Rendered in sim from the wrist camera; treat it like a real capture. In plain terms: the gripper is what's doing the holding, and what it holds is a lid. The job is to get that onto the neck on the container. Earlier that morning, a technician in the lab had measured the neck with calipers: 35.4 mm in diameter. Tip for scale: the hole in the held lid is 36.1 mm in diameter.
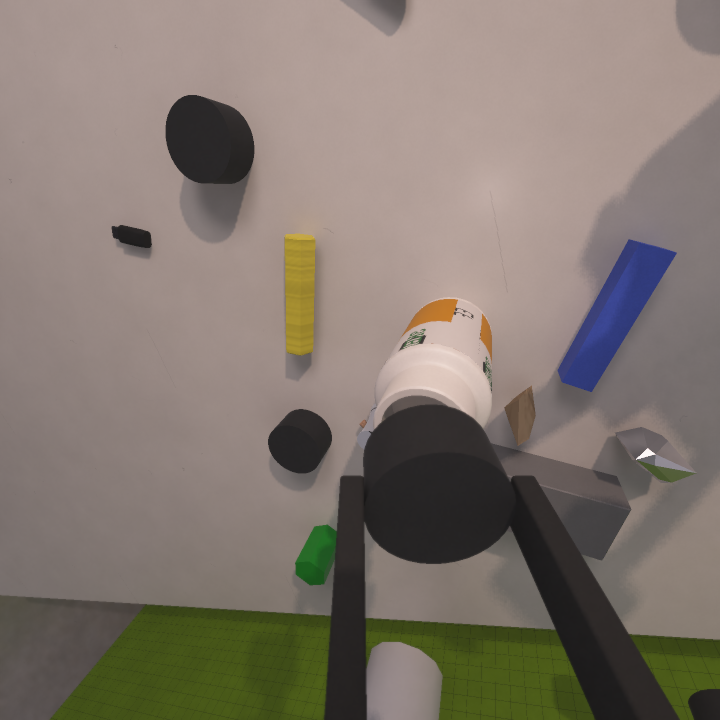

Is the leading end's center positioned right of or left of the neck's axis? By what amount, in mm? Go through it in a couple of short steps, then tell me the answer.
Leading end at (426, 457), neck at (421, 432)
Gap along the axis ≈ 13.1 mm
Pushed straight on, it lands at (431, 434)
Its miss has a component of 10.9 px right
Scale that way ≈ 2.94 px/mm
Offset = 10.9 / 2.94 = 3.7 mm
=> Right, 3.7 mm
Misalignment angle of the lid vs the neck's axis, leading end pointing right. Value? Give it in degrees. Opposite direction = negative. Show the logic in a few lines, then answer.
Leading end at (426, 457)
20 mm back along its center line: (437, 506)
If it were straight, that would be at (414, 503)
The difference has a component of 23.3 px right
At about 3.84 px/mm, that's 23.3 / 3.84 = 6.1 mm
Its back end leans asin(6.1 / 20) = 18° that way, so its leading end points left
=> -18
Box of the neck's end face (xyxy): [374, 388, 471, 471]
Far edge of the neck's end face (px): (411, 468)
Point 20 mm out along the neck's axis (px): (410, 468)
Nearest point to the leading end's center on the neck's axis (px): (414, 454)
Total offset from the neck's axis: 3.7 mm
